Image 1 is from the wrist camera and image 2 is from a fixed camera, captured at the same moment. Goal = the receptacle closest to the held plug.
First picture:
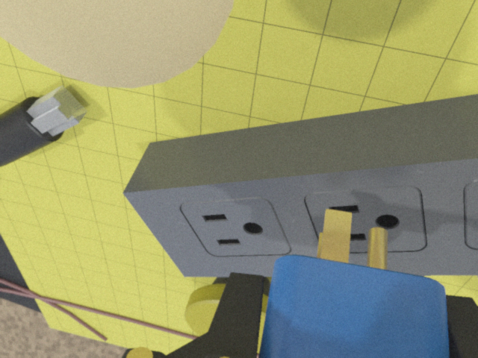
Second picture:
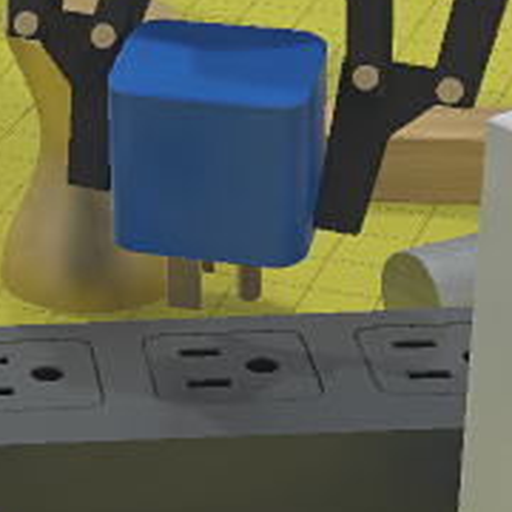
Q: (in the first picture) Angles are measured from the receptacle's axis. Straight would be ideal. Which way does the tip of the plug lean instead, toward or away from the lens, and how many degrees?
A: Toward the lens, 10°
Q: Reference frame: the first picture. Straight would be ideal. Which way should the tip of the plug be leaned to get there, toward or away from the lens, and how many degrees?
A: Away from the lens, 10°
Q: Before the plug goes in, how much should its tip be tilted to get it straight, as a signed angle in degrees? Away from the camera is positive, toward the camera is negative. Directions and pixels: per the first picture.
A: +10°
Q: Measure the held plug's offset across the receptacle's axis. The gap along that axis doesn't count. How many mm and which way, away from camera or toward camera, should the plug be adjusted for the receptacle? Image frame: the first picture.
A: 11.0 mm away from the camera.
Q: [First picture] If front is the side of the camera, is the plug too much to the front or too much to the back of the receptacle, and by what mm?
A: Too much to the front, 11.0 mm.
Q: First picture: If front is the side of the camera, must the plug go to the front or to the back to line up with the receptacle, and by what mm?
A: To the back, 11.0 mm.
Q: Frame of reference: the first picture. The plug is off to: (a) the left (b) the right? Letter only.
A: a
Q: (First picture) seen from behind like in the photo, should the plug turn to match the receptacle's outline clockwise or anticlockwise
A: anticlockwise
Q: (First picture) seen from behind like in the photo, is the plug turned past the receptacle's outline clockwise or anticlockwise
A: clockwise
